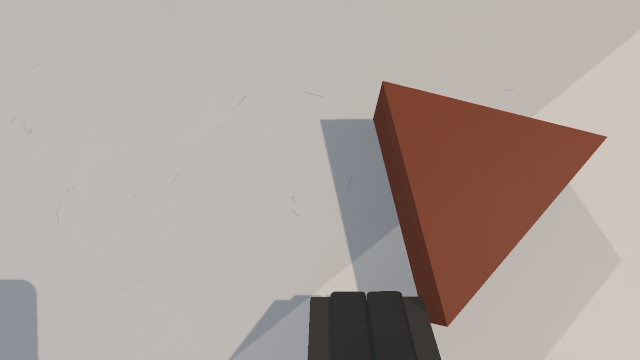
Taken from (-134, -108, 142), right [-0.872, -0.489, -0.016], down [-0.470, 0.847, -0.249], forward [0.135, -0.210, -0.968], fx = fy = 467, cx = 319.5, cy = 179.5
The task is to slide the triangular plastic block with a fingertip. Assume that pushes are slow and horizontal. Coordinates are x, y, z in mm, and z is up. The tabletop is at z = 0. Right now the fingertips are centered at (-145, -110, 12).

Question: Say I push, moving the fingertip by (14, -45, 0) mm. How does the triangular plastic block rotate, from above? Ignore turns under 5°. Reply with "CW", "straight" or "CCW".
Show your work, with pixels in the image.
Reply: The push goes from (365, 316) to (396, 151).
In the image, it goes mostly up.
The center of mass is at (463, 188).
The push's line passes left of the center of mass.
Pushing up, left of the center of mass, turns it clockwise.
Answer: CW

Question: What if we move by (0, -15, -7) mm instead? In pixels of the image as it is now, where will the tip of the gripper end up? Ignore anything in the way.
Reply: (388, 266)

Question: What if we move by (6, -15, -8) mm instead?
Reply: (369, 259)
